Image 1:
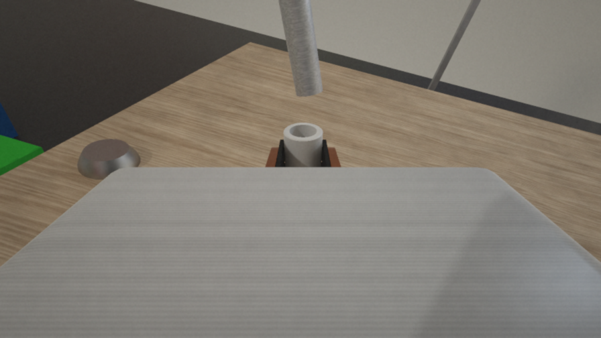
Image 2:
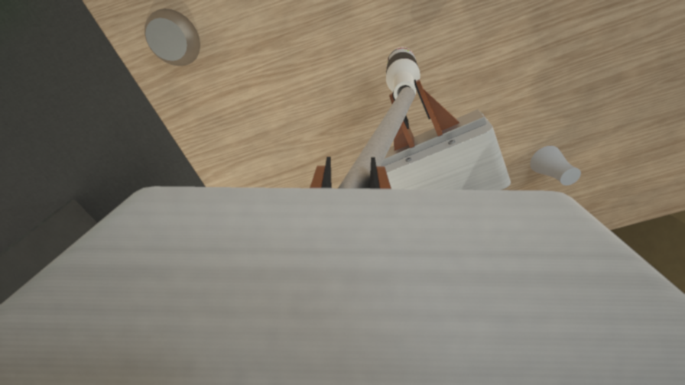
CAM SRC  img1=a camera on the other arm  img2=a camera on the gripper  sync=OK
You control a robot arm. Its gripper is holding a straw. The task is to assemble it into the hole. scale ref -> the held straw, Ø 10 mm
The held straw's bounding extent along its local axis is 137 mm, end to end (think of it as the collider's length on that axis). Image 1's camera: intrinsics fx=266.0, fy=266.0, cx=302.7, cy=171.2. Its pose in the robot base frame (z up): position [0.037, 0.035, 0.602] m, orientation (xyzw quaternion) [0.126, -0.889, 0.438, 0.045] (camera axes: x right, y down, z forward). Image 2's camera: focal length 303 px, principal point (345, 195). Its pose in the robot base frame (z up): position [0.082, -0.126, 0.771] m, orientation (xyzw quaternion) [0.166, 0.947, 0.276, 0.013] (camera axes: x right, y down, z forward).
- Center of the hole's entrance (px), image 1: (303, 130)
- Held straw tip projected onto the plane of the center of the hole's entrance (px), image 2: (406, 88)
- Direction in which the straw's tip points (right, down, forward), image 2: [0.32, -0.54, 0.78]
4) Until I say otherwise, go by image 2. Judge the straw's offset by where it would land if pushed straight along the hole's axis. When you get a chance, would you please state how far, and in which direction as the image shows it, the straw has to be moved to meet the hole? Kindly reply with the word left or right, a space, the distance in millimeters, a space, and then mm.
left 2 mm
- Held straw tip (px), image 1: (309, 92)
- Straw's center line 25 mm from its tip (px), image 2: (400, 106)
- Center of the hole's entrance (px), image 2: (404, 92)
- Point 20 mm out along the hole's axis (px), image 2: (405, 101)
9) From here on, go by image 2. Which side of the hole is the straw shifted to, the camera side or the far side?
The camera side, 3 mm.
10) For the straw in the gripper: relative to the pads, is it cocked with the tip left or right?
Right
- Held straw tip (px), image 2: (407, 94)
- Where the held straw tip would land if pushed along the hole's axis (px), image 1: (308, 128)
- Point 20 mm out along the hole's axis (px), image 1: (303, 79)
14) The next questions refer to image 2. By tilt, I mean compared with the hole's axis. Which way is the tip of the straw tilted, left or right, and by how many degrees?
Right, 11 degrees
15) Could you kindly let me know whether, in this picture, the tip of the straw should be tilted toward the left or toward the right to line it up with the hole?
The tip should be tilted toward the left.
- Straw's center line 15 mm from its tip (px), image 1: (302, 49)
